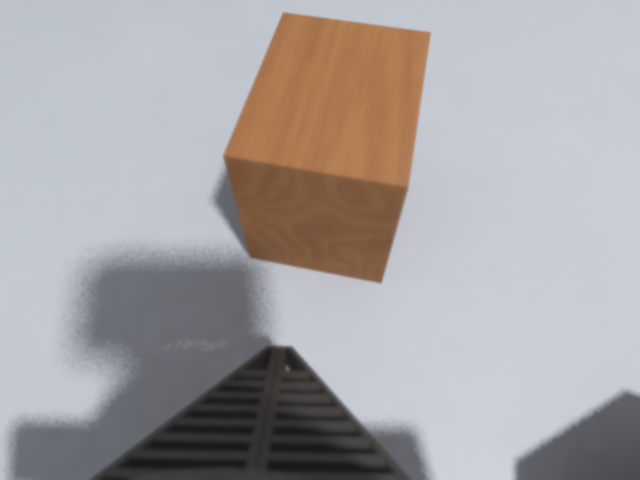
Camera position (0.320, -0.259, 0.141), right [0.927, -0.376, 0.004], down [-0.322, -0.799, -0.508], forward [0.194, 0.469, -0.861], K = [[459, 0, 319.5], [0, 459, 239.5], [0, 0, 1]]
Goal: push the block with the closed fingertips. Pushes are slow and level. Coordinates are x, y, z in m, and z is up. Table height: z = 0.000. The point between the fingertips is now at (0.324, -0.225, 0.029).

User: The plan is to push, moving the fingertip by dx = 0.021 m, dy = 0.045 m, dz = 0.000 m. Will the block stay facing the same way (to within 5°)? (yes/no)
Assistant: no
